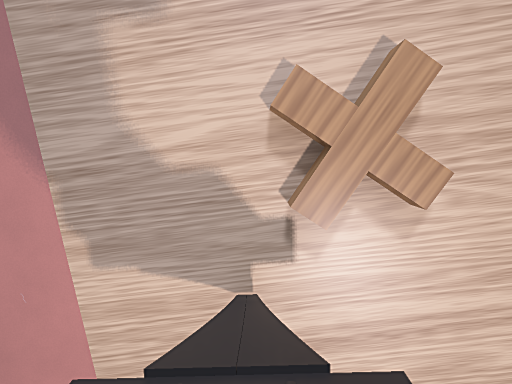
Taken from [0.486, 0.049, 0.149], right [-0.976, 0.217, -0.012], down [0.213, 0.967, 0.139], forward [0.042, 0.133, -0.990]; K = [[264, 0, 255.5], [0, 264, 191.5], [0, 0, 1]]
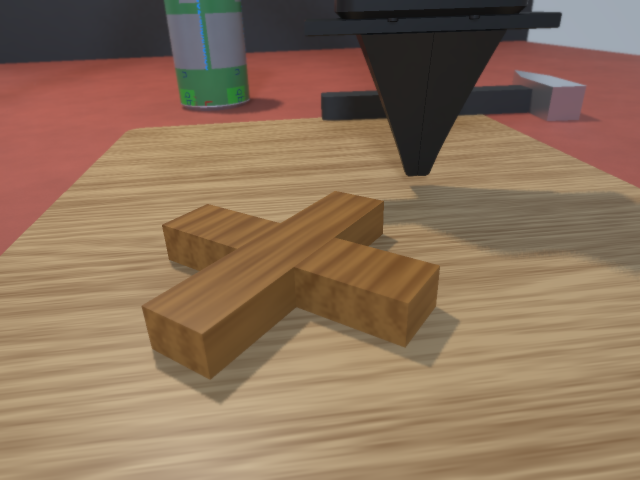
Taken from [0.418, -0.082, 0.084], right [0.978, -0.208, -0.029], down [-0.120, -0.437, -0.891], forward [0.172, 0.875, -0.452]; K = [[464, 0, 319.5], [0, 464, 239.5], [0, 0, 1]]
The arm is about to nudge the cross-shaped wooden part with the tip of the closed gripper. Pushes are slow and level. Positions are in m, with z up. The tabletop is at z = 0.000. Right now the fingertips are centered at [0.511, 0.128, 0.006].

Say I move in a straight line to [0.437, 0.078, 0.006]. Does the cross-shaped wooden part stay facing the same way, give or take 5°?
No

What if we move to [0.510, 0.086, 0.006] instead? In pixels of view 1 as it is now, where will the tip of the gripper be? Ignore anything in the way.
[231, 229]
